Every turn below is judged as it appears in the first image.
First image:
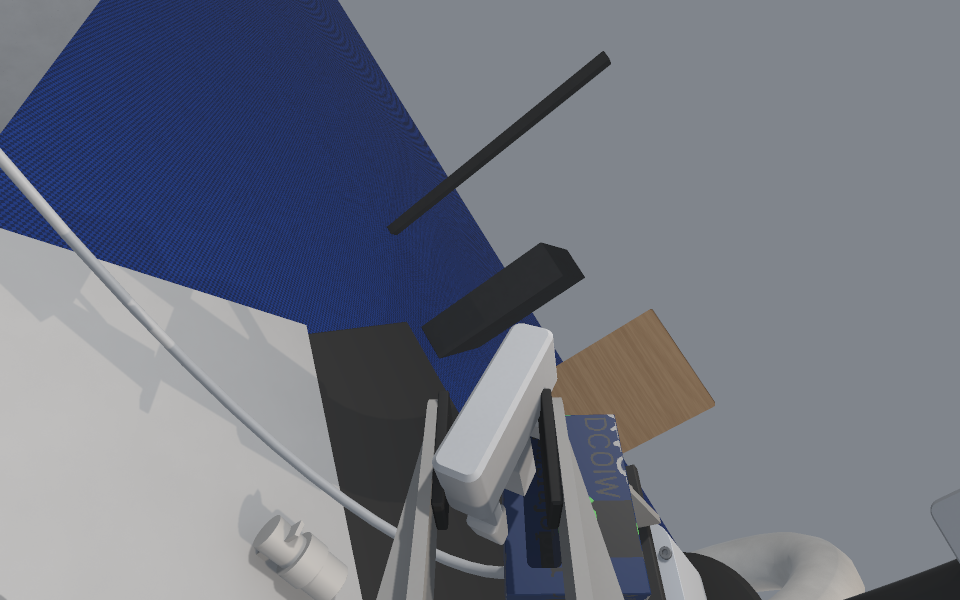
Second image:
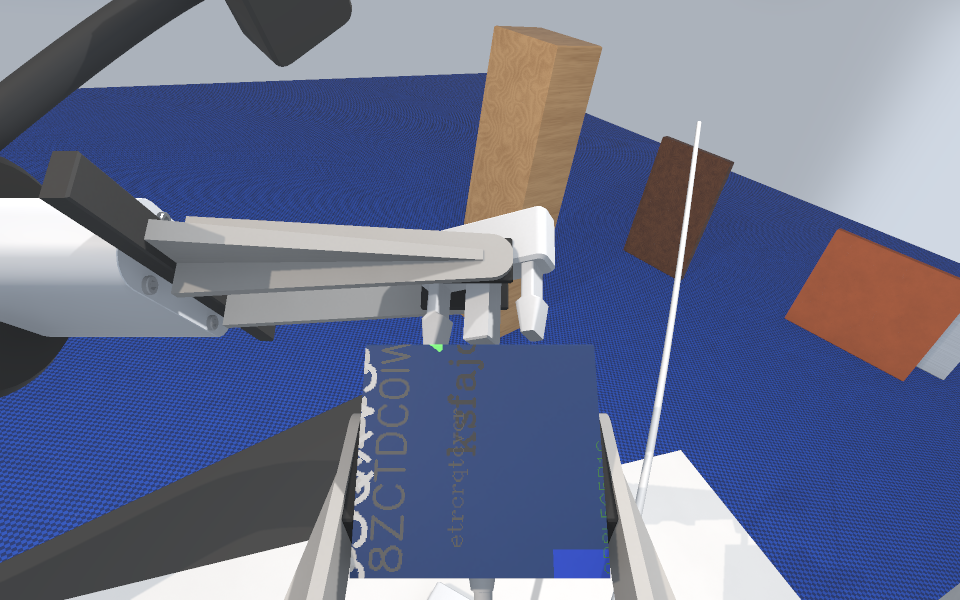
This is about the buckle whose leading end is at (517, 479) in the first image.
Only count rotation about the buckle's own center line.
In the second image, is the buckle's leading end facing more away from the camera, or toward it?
Toward
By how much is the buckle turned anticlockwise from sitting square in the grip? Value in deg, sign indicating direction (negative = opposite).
-27
